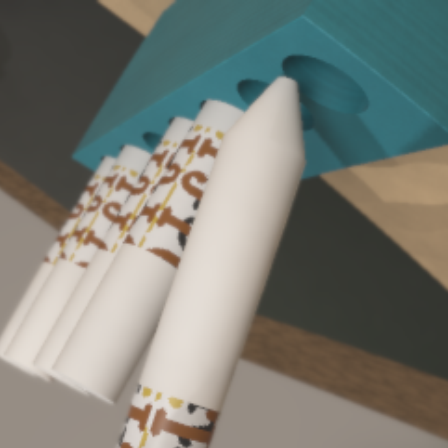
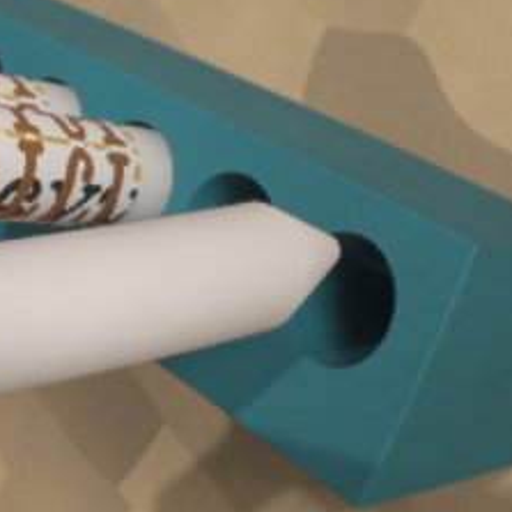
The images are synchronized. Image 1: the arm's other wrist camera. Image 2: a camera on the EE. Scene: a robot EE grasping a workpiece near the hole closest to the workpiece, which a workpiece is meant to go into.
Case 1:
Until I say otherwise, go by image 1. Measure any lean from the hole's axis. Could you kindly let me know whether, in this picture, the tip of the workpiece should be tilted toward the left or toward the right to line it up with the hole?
The tip should be tilted toward the right.
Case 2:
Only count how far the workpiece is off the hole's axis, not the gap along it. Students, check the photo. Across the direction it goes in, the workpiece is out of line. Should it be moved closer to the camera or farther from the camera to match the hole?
Closer
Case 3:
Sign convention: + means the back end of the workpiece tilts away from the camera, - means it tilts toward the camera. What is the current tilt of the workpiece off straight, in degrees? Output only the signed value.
+6.3
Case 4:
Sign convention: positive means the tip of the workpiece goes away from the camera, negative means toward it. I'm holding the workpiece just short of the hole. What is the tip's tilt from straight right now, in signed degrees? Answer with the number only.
-6.3
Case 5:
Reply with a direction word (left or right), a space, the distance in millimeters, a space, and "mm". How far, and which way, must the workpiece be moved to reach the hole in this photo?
right 5.7 mm
